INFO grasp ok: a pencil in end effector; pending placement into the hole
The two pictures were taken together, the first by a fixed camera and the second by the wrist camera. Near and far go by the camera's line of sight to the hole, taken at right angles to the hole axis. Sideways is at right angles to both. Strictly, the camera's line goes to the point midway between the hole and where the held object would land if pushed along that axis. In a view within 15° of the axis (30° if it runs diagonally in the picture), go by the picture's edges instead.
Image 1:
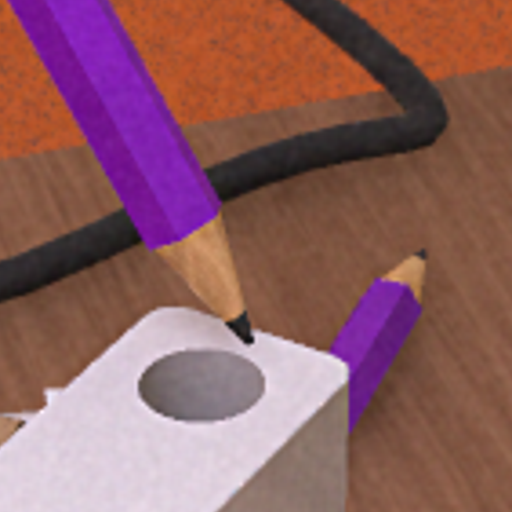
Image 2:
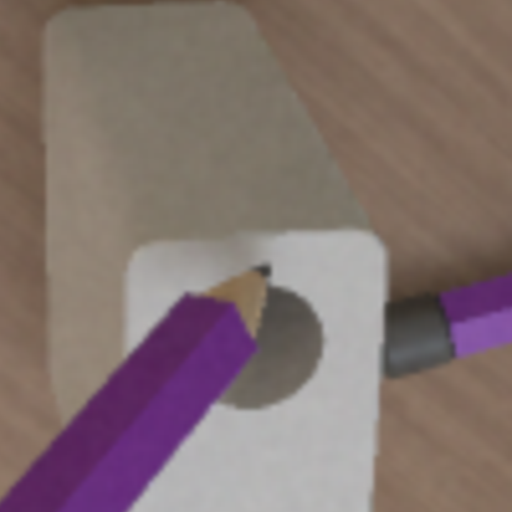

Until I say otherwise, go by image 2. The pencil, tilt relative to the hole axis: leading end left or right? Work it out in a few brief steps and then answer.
Leading end at (267, 267)
30 mm back along its center line: (154, 402)
If it were straight, that would be at (331, 409)
The difference has a component of 160.0 px left
At about 10.72 px/mm, that's 160.0 / 10.72 = 14.9 mm
Its rear end leans asin(14.9 / 30) = 30° that way, so its leading end points right
Final answer: right

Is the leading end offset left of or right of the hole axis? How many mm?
4.5 mm right

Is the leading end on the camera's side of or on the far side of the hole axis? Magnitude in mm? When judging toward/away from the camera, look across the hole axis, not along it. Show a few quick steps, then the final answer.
Image 2: leading end at (267, 267), hole at (255, 347)
Image 1: leading end at (250, 343), hole at (201, 385)
Let g be the gap along the axis, d the offset away from image 2's camera, and s the offset to the right in image 2
s ≈ 4.5 mm
In image 2 it looks -7.2 mm out along the axis: 0.5 g + 0.86 d - 0.02 s = -7.2
In image 1 it looks 4.8 mm out along the axis: 0.81 g - 0.58 d - 0.1 s = 4.8
Solving: g = 0.4 mm, d = -8.5 mm
Final answer: 8.5 mm to the camera's side
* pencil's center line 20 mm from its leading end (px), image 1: (170, 200)
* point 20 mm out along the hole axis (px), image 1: (199, 240)
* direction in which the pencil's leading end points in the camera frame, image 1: [0.52, 0.82, 0.26]
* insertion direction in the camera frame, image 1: [0.11, 0.77, 0.63]
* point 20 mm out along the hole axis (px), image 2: (294, 442)
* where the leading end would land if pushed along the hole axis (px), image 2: (266, 265)
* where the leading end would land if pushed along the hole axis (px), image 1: (250, 346)

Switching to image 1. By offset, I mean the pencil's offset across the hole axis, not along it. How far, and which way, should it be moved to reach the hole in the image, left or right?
5.8 mm left

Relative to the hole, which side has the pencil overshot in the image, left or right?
Right
